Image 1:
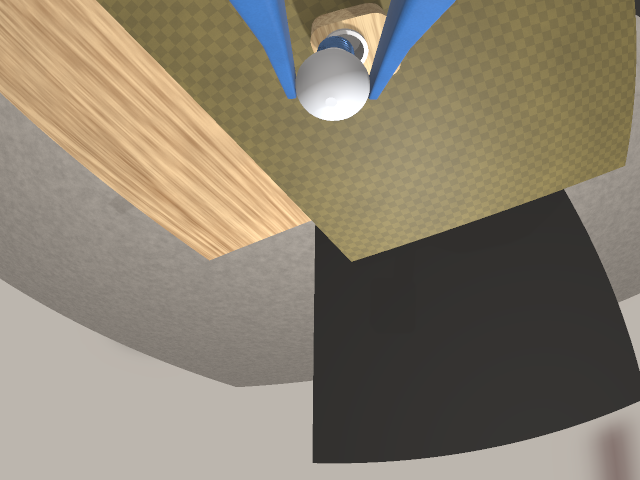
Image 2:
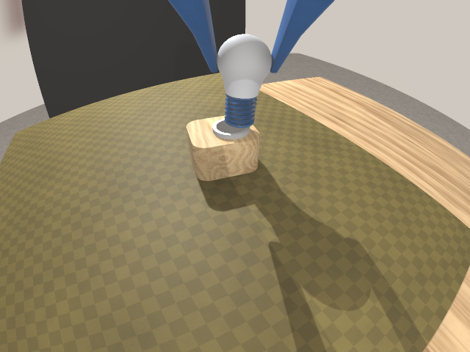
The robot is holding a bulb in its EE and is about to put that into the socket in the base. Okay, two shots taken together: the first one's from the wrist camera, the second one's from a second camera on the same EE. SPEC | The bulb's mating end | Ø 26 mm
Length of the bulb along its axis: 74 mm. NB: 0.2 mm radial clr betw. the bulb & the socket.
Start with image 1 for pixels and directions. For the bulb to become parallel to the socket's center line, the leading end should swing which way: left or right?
Left
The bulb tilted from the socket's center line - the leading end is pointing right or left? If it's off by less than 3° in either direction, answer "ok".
Right
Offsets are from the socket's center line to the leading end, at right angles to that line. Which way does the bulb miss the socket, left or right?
left
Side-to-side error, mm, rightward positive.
-6.7 mm
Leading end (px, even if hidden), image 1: (335, 52)
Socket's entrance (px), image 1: (345, 51)
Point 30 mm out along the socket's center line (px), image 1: (348, 67)
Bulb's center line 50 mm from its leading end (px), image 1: (333, 82)
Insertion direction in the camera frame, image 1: [0.00, -0.80, 0.60]
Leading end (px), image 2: (239, 121)
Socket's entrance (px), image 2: (231, 126)
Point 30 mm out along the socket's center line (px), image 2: (231, 93)
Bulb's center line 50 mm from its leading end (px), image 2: (244, 64)
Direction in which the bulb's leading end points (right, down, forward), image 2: [-0.06, 0.78, 0.63]
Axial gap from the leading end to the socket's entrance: 4.9 mm
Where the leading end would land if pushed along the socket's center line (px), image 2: (239, 126)
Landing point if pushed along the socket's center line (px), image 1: (335, 49)
